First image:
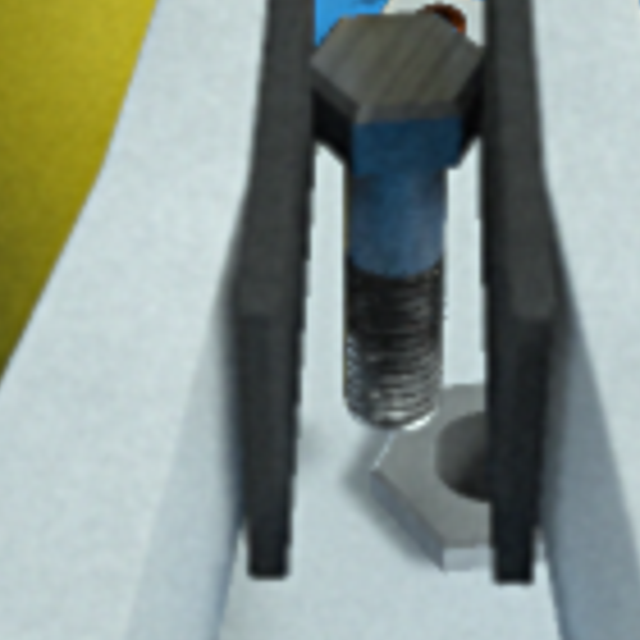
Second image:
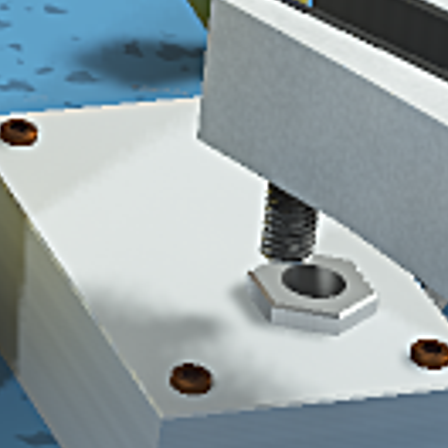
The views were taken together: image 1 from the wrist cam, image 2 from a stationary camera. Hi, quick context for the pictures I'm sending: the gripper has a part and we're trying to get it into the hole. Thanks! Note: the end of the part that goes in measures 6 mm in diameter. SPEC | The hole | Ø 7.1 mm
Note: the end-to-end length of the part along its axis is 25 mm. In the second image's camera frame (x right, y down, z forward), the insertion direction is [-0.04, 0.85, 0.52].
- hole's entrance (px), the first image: (488, 456)
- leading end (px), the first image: (392, 399)
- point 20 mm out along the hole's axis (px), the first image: (494, 224)
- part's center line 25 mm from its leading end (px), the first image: (397, 63)
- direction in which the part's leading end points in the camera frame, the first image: [0.01, 0.81, 0.58]
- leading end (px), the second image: (286, 254)
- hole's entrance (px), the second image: (313, 281)
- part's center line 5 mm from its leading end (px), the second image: (291, 213)
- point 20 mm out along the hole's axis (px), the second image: (339, 126)
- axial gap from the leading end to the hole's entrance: 5.8 mm
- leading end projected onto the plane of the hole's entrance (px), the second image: (279, 298)
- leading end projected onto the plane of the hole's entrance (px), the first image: (393, 461)
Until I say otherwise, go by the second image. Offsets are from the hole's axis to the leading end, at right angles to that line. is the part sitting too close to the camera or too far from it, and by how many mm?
too close to the camera, 4.9 mm
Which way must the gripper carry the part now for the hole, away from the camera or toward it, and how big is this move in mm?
Away from the camera, 4.9 mm.
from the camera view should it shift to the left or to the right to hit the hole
to the right
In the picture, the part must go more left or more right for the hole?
More right
